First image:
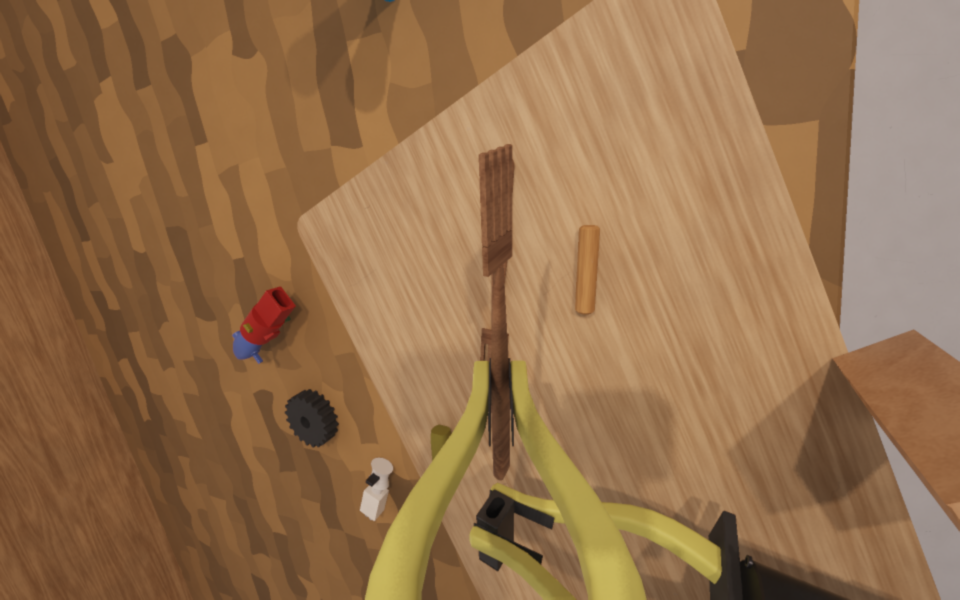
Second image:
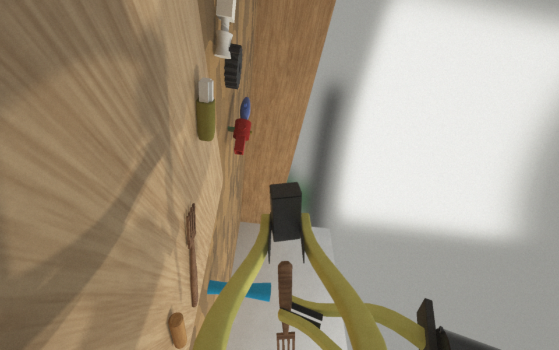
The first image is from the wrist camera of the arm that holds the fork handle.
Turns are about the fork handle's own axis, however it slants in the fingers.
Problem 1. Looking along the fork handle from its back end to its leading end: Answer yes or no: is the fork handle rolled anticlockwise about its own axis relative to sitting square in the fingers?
no
